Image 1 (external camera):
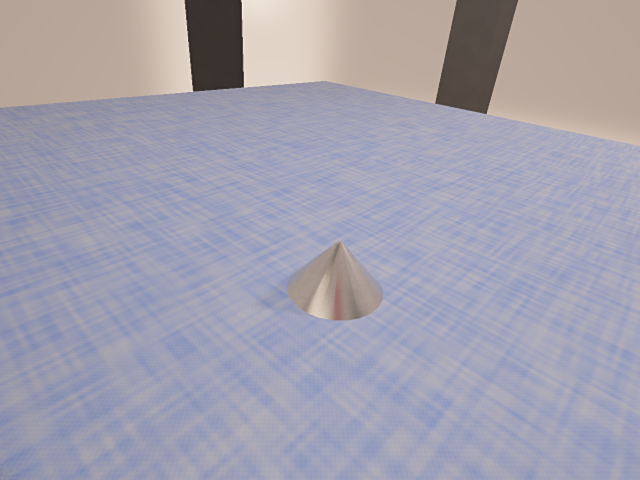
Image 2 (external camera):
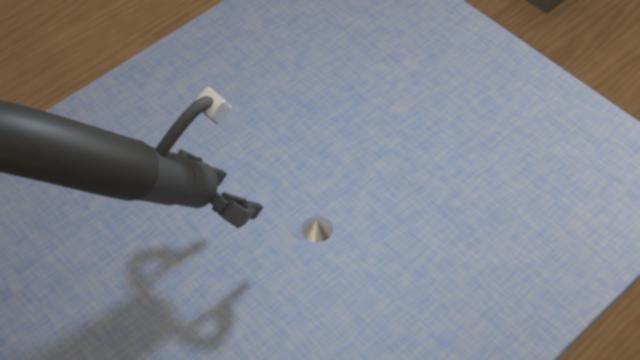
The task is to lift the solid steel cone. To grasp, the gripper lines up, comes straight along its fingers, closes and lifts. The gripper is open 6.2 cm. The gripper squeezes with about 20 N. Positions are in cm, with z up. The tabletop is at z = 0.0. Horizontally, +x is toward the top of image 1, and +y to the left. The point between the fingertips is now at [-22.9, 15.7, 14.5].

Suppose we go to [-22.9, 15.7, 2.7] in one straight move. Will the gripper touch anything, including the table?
No.
